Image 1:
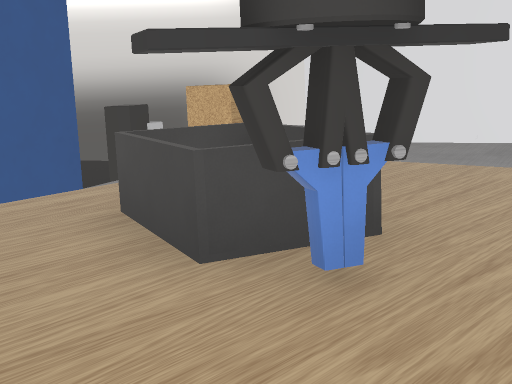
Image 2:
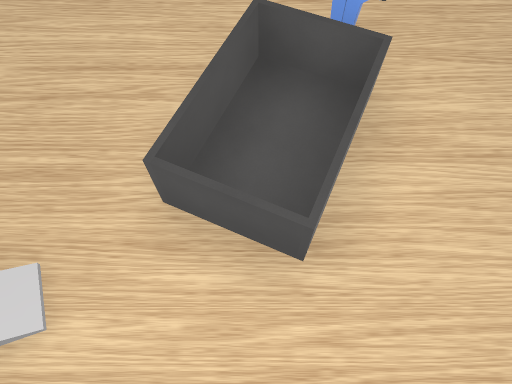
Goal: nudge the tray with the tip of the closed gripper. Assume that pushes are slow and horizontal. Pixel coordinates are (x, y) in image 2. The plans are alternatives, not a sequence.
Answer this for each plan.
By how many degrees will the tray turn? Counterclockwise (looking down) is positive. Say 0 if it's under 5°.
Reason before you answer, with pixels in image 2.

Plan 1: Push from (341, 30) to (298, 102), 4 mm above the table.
Center of mass: (277, 125)
Looking along the push, its line passes 1 mm left of the center of mass.
That leaves almost no lever to turn it.
Answer: 0

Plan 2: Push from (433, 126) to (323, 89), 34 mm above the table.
Center of mass: (277, 125)
Looking along the push, its line passes 19 mm right of the center of mass.
Pushing on the right turns it counterclockwise.
Answer: 13

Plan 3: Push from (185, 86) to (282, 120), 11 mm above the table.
Center of mass: (277, 125)
Looking along the push, its line passes 9 mm left of the center of mass.
Pushing on the left turns it clockwise.
Answer: -12

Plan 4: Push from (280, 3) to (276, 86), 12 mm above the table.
Center of mass: (277, 125)
Looking along the push, its line passes 1 mm right of the center of mass.
That leaves almost no lever to turn it.
Answer: 0

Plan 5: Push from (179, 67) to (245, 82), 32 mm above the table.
Center of mass: (277, 125)
Looking along the push, its line passes 12 mm left of the center of mass.
Pushing on the left turns it clockwise.
Answer: -7

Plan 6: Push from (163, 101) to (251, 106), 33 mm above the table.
Center of mass: (277, 125)
Looking along the push, its line passes 1 mm right of the center of mass.
That leaves almost no lever to turn it.
Answer: 0
